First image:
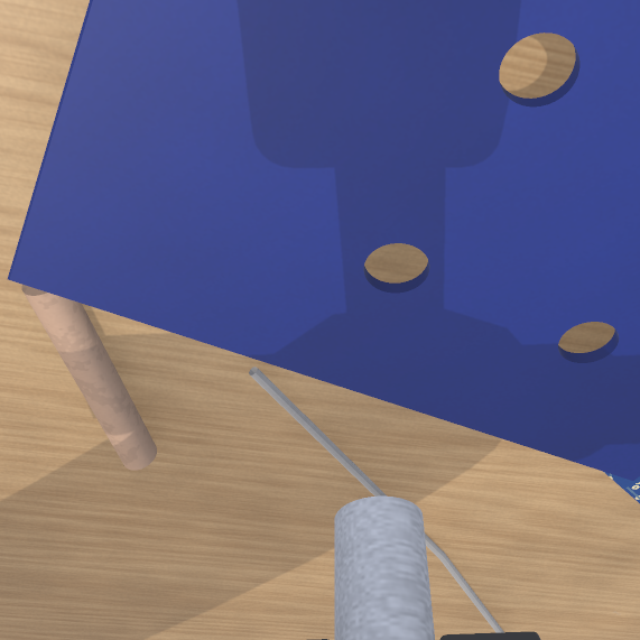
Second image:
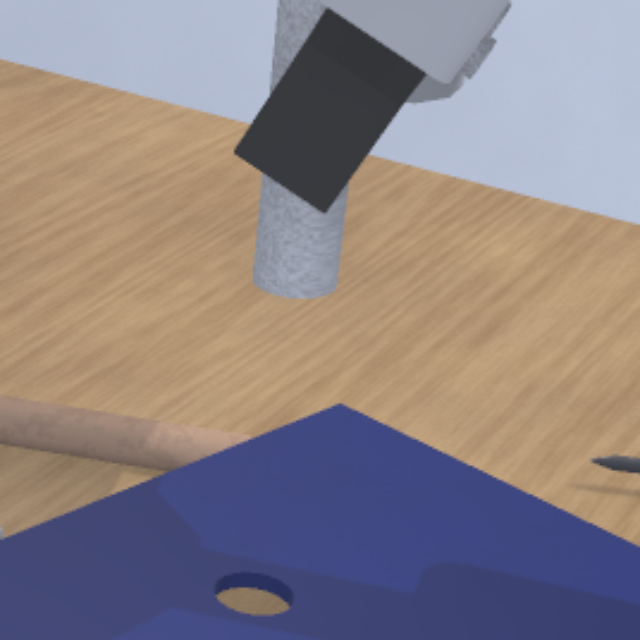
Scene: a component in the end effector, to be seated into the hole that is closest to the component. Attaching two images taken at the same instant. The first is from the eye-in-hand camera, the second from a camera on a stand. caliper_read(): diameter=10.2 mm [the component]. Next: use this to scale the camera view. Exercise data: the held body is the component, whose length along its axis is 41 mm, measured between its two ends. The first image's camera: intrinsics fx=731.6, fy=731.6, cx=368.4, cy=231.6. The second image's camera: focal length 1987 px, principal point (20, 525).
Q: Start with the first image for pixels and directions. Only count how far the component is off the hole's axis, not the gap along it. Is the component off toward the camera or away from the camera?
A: away from the camera
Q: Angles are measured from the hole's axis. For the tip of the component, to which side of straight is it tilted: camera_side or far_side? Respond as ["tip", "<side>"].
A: ["tip", "camera_side"]
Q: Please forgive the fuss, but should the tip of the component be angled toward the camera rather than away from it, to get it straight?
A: No
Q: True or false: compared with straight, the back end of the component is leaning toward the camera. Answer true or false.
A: false
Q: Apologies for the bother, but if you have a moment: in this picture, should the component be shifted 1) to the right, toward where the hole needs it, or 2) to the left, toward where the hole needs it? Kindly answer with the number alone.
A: 1
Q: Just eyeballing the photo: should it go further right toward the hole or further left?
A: It should go further right.
